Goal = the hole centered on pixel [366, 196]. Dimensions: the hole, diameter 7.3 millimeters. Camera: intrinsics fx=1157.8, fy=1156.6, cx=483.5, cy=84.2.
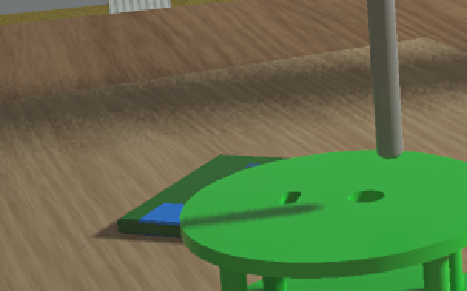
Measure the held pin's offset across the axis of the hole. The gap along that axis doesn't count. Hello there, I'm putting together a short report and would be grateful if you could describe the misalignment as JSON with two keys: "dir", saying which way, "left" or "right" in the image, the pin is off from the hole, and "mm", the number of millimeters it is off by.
{"dir": "right", "mm": 5}
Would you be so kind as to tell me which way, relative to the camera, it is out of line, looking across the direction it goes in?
Toward the camera
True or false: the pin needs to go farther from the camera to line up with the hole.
True
